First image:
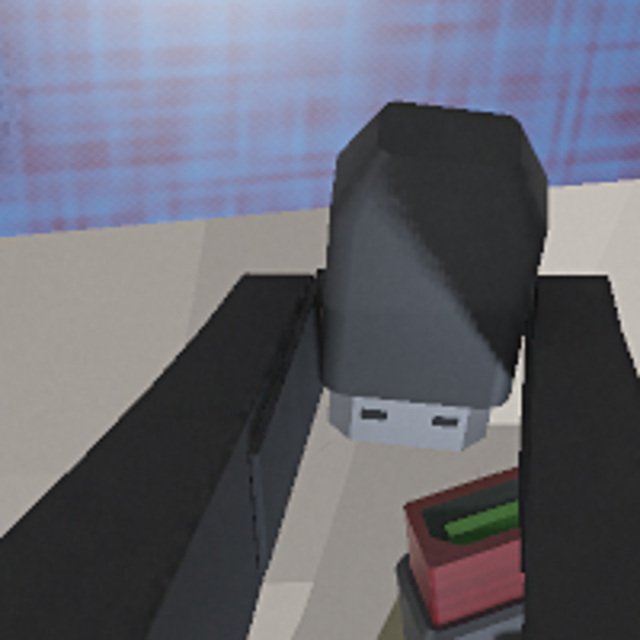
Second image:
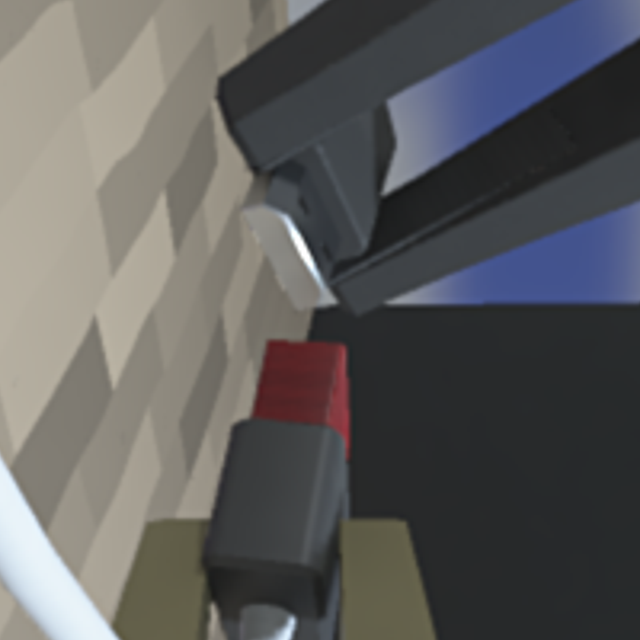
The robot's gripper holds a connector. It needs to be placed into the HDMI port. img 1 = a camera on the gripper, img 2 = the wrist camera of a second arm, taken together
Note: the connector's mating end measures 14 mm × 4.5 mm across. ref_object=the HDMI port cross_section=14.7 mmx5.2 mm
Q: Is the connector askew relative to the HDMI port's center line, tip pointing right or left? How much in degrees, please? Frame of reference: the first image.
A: Left, 8.8°

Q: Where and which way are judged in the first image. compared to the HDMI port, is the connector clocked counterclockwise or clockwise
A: clockwise

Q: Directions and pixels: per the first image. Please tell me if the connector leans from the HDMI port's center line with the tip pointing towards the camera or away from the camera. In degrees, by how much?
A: Away, 1.3°

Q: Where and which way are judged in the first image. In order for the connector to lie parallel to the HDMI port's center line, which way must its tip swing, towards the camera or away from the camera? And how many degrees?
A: Towards, 1.3°

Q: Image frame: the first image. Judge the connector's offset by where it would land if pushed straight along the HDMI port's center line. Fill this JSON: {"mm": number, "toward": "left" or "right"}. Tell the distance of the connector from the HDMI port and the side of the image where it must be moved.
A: {"mm": 8, "toward": "right"}

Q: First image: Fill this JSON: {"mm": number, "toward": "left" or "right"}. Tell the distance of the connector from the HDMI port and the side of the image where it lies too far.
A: {"mm": 8, "toward": "left"}

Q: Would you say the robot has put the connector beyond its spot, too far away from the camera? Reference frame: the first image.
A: Yes

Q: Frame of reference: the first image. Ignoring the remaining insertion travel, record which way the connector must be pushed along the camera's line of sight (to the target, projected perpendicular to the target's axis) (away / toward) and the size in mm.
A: Toward, 1 mm
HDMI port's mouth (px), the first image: (503, 507)
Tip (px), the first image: (407, 426)
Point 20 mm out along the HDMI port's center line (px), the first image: (498, 371)
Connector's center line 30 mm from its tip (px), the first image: (442, 186)
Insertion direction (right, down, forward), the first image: [0.00, 0.68, 0.74]
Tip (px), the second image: (287, 259)
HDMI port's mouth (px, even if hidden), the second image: (310, 393)
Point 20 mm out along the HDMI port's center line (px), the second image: (336, 251)
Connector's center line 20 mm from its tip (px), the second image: (328, 149)
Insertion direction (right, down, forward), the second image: [-0.16, 0.85, -0.51]
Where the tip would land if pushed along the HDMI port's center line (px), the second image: (268, 346)
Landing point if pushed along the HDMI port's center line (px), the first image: (414, 501)

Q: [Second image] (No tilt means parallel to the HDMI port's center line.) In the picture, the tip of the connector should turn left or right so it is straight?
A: right

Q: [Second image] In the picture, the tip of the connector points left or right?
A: left
